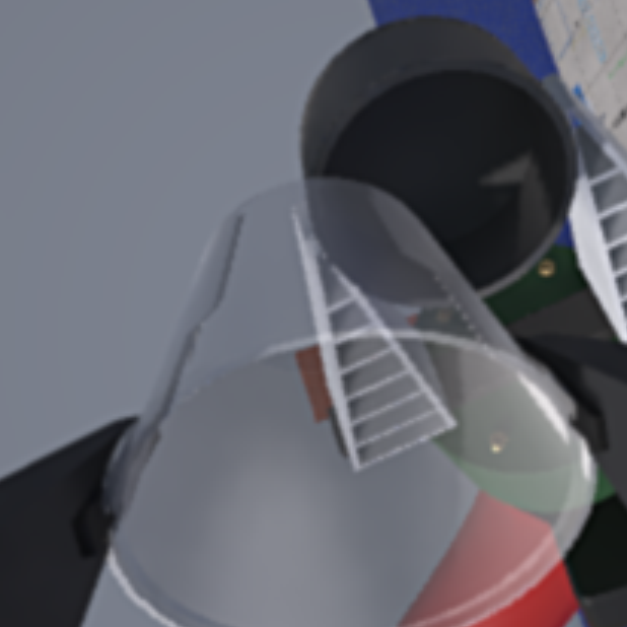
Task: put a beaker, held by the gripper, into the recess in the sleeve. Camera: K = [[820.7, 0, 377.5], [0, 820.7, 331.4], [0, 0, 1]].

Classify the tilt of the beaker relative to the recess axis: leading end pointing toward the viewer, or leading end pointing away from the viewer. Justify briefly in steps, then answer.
Leading end at (320, 284)
50 mm back along its center line: (354, 505)
If it were straight, that would be at (351, 494)
The difference has a component of 10.6 px away from the viewer
At about 5.44 px/mm, that's 10.6 / 5.44 = 1.9 mm
Its rear end leans asin(1.9 / 50) = 2° that way, so its leading end points toward the viewer
Final answer: Toward

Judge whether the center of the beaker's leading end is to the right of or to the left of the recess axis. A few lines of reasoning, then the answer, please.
Leading end at (320, 284), recess at (445, 195)
Gap along the axis ≈ 9.9 mm
Pushed straight in, it lands at (315, 255)
Its miss has a component of 141.5 px to the left
Scale that way ≈ 5.46 px/mm
Offset = 141.5 / 5.46 = 25.9 mm
Final answer: Left

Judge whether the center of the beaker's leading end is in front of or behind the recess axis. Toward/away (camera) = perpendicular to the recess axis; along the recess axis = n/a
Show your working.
Leading end at (320, 284), recess at (445, 195)
Gap along the axis ≈ 9.9 mm
Pushed straight in, it lands at (315, 255)
Its miss has a component of 21.2 px away from the viewer
Scale that way ≈ 4.78 px/mm
Offset = 21.2 / 4.78 = 4.4 mm
Final answer: Behind

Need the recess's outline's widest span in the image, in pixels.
255

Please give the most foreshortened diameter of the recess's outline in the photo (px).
221

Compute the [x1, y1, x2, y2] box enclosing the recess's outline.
[320, 70, 567, 299]

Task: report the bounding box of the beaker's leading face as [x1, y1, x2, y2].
[199, 178, 435, 373]
